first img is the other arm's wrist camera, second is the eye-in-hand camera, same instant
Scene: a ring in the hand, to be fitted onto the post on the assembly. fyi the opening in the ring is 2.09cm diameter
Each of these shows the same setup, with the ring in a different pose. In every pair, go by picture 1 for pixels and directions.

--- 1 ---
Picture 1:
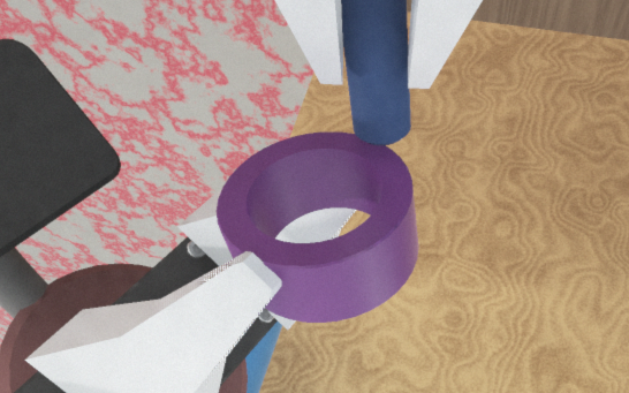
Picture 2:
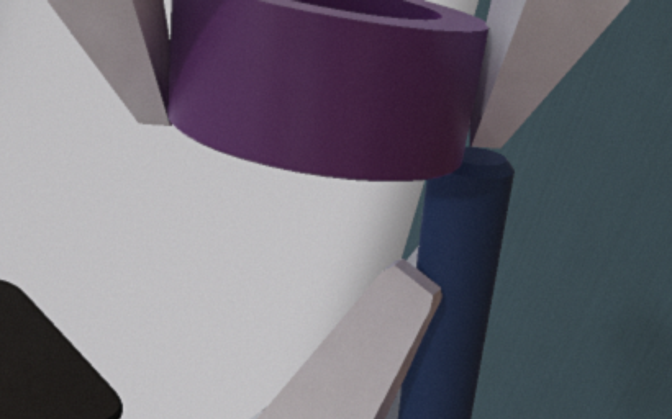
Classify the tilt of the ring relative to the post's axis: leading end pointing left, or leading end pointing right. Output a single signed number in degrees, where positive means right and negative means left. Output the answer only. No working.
-3
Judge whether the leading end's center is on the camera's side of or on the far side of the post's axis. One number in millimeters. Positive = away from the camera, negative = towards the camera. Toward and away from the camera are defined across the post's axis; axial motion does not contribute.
-12
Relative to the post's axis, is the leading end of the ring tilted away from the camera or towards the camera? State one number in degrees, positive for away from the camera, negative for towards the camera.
-3
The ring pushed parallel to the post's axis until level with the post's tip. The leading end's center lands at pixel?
[313, 186]

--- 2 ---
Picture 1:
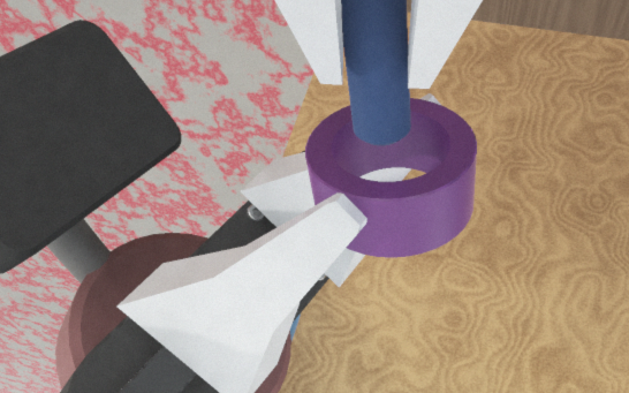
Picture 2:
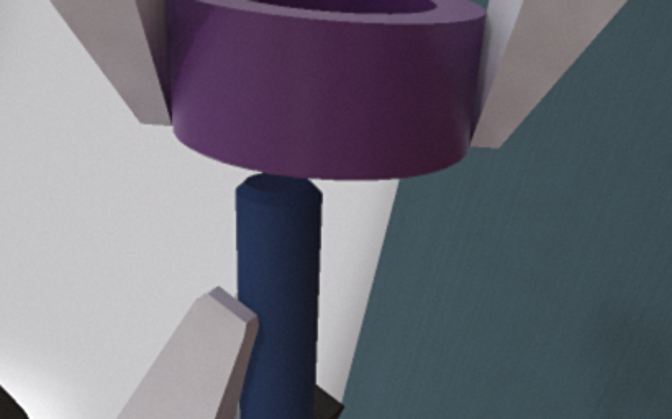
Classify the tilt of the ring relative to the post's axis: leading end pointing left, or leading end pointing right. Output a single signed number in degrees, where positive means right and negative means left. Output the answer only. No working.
0
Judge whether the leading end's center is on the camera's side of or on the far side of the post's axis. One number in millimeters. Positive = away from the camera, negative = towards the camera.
4
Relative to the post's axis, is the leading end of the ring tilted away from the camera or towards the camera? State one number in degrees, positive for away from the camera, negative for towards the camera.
0
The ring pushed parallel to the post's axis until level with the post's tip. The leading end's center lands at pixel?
[389, 116]
